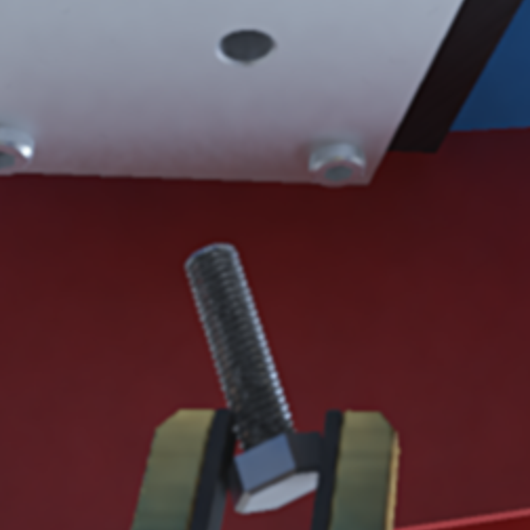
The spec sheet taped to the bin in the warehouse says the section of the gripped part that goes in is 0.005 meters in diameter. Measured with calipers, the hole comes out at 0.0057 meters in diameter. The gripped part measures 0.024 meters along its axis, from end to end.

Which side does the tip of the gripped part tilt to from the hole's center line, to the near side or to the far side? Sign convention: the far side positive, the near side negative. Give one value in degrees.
-2
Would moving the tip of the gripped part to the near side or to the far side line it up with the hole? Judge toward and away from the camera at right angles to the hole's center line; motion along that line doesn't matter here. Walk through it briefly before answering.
Tip at [210, 257], hole at [246, 48]
Gap along the axis ≈ 20.8 mm
Pushed straight in, it lands at [205, 86]
Its miss has a component of 36.2 px to the far side
Scale that way ≈ 5.64 px/mm
Offset = 36.2 / 5.64 = 6.4 mm
Answer: near side
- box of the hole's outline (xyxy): [218, 31, 273, 64]
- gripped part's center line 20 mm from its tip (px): [271, 451]
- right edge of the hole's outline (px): [273, 47]
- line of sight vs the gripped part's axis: 64°
